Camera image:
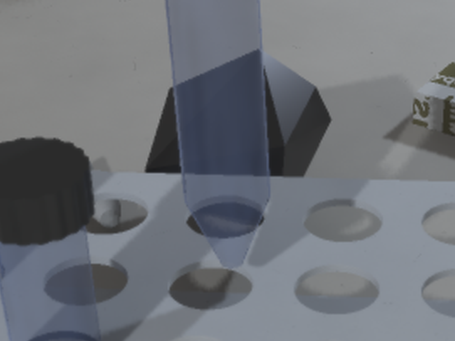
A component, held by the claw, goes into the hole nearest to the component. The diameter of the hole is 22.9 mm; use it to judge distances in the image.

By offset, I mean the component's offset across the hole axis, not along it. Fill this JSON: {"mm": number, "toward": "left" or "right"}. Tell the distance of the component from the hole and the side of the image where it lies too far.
{"mm": 6, "toward": "right"}
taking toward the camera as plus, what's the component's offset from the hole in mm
+2 mm
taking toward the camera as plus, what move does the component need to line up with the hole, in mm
-2 mm
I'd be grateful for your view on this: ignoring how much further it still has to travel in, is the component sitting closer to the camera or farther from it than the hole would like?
closer
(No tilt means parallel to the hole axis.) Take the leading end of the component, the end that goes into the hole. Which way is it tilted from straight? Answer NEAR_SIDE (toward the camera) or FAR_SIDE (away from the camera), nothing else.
NEAR_SIDE
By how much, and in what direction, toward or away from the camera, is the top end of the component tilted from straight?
4° away from the camera
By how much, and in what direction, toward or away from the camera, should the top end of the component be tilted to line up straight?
4° toward the camera
